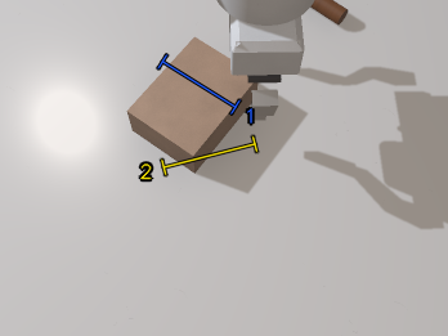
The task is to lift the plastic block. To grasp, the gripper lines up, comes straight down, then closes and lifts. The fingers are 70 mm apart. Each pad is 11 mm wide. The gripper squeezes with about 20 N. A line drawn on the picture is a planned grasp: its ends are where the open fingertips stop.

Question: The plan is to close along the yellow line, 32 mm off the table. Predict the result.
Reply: It slips out as the fingers close.
